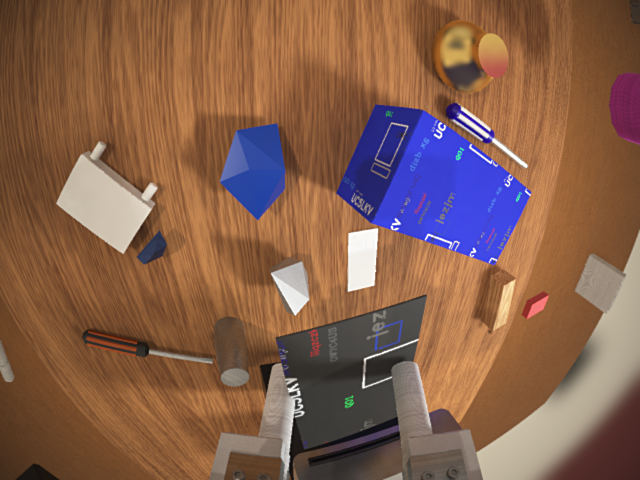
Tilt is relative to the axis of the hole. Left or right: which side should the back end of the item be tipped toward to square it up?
Right

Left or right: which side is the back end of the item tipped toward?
Left

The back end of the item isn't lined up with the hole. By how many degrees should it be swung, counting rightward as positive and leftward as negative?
+6°

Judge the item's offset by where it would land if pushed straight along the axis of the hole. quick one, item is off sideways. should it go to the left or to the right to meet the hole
to the right

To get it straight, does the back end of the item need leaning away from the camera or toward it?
Away from the camera

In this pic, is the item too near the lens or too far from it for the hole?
Too far

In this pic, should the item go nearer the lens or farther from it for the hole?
Nearer

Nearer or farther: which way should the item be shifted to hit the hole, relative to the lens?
Nearer

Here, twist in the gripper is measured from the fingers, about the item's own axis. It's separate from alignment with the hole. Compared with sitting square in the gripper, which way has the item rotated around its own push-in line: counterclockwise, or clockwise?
It has rotated counterclockwise, by 22 degrees.

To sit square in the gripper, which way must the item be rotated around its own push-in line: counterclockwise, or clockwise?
It must be rotated clockwise, by 22 degrees.

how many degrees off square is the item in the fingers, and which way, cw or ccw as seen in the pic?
22° ccw
